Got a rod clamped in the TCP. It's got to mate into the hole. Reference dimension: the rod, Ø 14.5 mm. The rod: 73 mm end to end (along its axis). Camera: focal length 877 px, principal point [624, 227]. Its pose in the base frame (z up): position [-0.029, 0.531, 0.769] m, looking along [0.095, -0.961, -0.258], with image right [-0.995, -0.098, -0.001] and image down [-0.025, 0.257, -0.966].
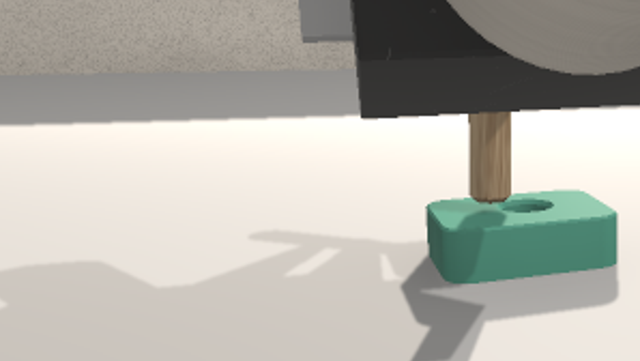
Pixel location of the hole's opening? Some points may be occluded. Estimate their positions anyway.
[525, 205]

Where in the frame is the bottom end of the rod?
[490, 200]

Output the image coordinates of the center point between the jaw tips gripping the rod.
[488, 91]

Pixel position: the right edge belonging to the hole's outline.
[549, 204]

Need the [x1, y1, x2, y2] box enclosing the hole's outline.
[501, 200, 549, 211]

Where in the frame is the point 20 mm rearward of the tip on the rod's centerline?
[489, 144]

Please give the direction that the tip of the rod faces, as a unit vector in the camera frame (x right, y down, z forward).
[-0.03, 0.97, 0.25]

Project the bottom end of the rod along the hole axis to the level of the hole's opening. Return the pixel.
[490, 209]

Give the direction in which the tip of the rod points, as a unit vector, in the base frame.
[0.03, 0.01, -1.00]

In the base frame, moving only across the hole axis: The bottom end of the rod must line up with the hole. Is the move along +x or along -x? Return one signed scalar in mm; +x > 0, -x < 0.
-11.2

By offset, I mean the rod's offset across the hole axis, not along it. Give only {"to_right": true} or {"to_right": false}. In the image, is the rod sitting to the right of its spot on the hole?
{"to_right": false}

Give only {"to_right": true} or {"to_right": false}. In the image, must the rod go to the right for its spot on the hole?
{"to_right": true}

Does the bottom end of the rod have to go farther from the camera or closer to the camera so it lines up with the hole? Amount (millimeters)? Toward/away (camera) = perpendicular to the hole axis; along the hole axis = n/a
Hard to tell from this view: probably between 6.0 mm closer and 9.0 mm farther. A closer look or another angle would help.

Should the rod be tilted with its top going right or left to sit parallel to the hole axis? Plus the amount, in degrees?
2° left

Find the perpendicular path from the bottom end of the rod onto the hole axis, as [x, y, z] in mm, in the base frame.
[-11.2, -6.9, 0.0]

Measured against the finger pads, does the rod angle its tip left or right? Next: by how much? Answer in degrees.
3° left
